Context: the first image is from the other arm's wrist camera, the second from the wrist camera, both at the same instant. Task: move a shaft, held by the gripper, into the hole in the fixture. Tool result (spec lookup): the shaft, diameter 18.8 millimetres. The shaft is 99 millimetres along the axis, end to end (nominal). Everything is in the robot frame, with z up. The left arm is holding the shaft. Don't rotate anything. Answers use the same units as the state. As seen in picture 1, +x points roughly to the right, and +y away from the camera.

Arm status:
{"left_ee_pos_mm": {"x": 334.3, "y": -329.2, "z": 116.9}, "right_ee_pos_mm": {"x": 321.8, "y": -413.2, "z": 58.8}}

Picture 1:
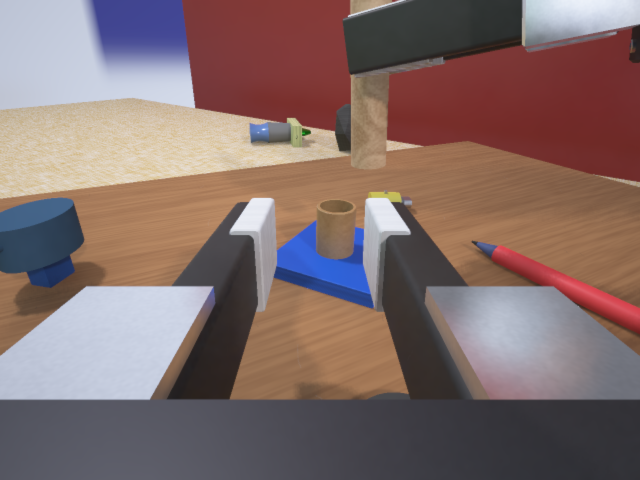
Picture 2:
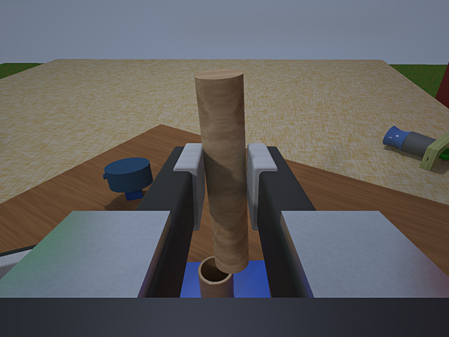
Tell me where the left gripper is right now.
{"x": 334.3, "y": -329.2, "z": 116.9}

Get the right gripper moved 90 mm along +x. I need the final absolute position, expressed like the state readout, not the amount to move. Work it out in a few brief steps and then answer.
Now at {"x": 321.8, "y": -413.2, "z": 58.8}
Move by {"x": 90.0, "y": 0.0, "z": 0.0}
x: 321.8 + 90.0 = 411.8
y: -413.2 + 0.0 = -413.2
z: 58.8 + 0.0 = 58.8
Answer: {"x": 411.8, "y": -413.2, "z": 58.8}
